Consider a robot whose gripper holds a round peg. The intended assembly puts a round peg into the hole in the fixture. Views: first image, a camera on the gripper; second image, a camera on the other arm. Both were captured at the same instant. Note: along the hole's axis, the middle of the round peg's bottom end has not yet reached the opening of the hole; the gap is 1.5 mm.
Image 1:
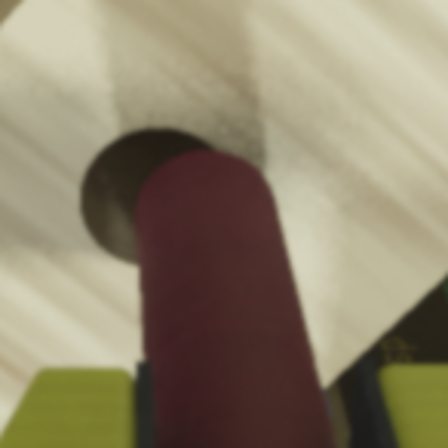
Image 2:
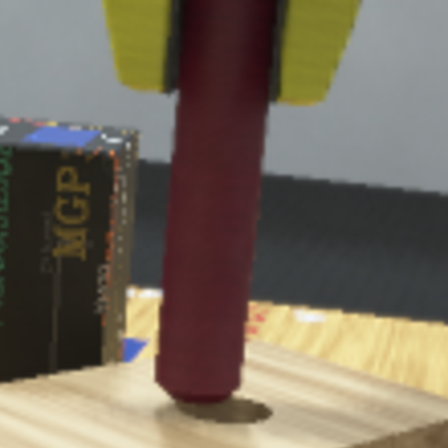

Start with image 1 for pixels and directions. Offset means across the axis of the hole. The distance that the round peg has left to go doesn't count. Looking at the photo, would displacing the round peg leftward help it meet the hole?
Yes
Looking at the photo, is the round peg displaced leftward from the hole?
No
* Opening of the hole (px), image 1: x=157, y=199
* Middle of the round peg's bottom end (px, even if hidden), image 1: x=205, y=206
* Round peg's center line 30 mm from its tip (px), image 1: x=231, y=388
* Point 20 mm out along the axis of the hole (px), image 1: x=167, y=309
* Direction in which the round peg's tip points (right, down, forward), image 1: [0.00, -0.47, 0.88]
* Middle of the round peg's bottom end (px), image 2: x=196, y=395
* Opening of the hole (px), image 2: x=223, y=408
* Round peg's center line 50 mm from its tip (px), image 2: x=228, y=34
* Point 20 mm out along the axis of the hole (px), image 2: x=236, y=270
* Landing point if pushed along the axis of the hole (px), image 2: x=195, y=405
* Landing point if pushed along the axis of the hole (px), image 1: x=203, y=198
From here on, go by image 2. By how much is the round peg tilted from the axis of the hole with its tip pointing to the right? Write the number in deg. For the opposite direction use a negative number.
0
